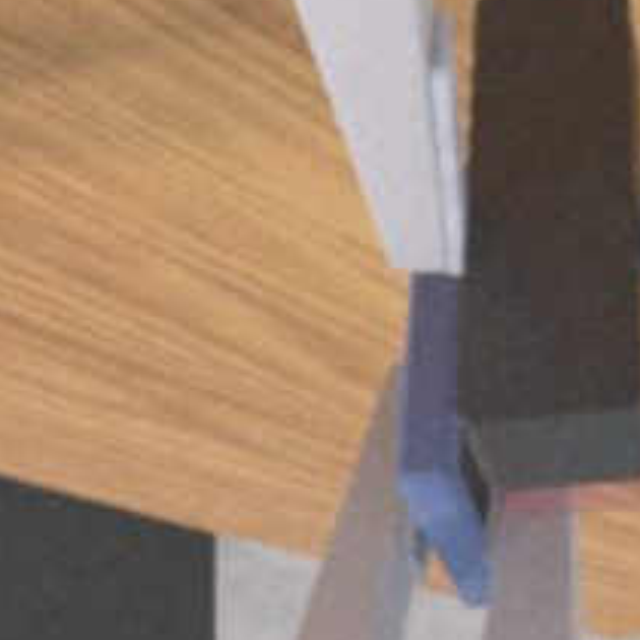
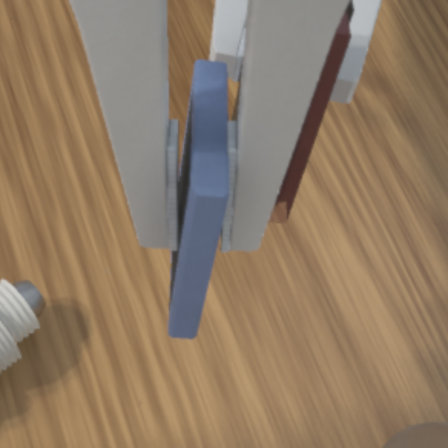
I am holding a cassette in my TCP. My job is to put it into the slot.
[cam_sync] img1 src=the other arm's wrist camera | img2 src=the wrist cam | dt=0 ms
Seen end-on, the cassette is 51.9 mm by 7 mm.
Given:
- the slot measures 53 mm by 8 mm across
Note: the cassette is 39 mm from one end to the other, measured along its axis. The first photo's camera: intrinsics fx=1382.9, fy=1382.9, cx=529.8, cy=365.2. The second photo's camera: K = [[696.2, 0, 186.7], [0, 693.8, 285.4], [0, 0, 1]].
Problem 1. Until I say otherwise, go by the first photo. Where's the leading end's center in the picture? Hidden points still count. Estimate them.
x=431, y=306

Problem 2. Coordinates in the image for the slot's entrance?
x=580, y=299

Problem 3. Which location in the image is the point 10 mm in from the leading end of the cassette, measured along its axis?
x=449, y=349

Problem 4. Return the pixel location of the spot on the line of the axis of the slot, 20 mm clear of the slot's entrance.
x=601, y=385

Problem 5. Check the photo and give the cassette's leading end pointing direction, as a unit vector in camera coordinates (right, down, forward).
[-0.19, -0.55, -0.81]

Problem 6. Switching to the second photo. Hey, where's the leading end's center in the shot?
x=196, y=148

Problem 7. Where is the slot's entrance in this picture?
x=281, y=139

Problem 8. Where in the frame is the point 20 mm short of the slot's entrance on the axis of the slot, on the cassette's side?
x=285, y=200

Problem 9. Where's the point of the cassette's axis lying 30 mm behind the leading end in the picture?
x=195, y=244

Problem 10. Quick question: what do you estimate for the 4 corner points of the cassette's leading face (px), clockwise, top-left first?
x=199, y=60, x=222, y=63, x=194, y=216, x=176, y=215

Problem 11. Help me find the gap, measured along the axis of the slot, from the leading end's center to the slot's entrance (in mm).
2.6 mm

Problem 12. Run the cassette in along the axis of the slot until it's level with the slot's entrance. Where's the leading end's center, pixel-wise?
x=197, y=140

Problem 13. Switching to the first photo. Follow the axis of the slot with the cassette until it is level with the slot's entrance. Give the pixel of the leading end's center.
x=426, y=294

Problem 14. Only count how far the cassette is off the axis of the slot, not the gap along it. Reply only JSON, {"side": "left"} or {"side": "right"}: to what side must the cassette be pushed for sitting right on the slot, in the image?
{"side": "right"}

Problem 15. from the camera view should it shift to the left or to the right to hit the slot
to the right

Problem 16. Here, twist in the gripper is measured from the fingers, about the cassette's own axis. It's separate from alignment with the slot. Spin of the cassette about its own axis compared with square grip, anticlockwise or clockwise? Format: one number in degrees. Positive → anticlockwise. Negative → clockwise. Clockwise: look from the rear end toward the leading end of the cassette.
-6

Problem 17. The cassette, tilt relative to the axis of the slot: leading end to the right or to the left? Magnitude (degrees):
Left, 1°

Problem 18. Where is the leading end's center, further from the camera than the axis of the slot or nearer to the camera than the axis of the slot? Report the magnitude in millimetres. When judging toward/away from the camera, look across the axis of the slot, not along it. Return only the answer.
Further, 8.5 mm
